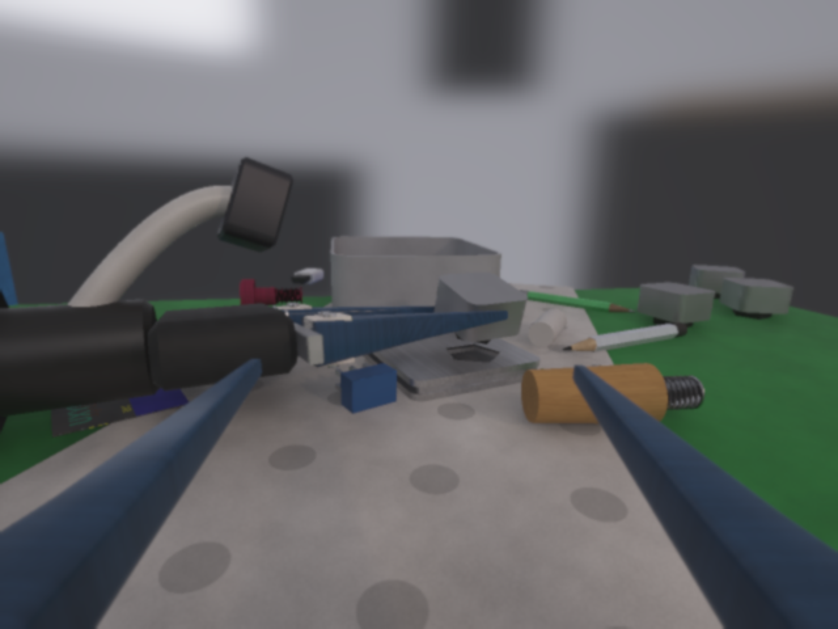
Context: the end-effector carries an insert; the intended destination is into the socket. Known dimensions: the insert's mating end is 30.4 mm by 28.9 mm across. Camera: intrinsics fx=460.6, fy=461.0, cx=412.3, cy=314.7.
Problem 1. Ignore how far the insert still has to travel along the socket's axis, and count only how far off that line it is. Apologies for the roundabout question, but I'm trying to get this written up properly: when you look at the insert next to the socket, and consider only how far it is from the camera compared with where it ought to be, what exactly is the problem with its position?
It's too far from the camera

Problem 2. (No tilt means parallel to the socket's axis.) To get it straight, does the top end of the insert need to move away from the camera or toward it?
Away

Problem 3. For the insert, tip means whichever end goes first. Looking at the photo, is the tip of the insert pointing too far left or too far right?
It's pointing too far left.
